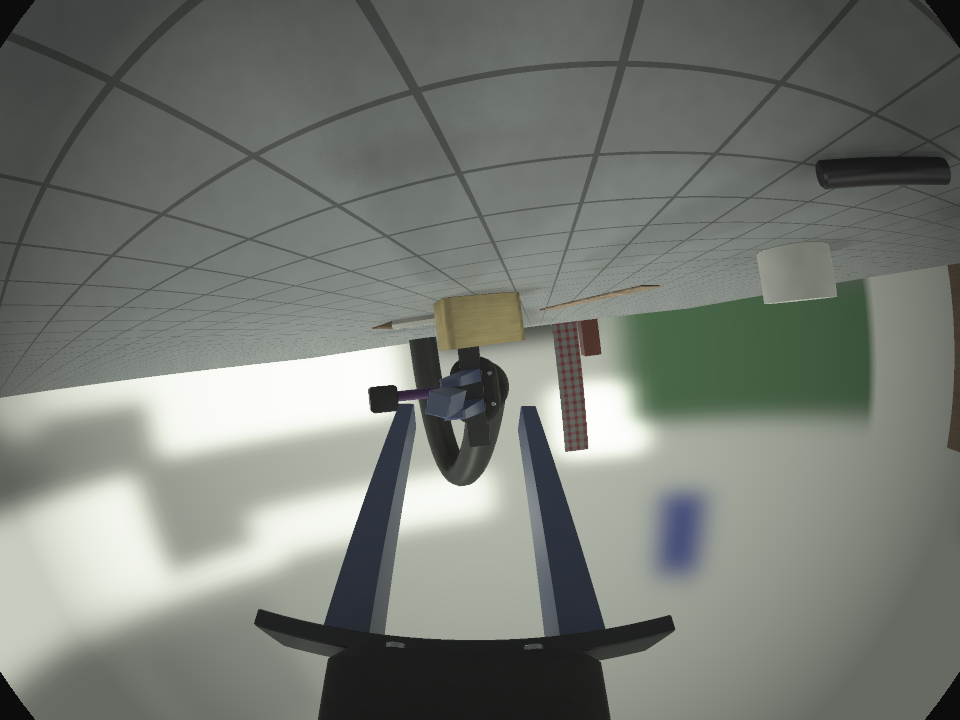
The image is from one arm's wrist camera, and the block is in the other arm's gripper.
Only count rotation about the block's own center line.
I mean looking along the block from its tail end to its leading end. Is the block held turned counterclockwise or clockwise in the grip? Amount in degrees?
19.2° counterclockwise
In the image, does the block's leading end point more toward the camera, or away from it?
Toward
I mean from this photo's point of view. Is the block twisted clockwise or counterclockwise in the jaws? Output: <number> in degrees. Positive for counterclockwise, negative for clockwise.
-19.2
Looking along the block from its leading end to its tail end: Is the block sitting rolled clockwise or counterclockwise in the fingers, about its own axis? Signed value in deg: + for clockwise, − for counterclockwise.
19.2
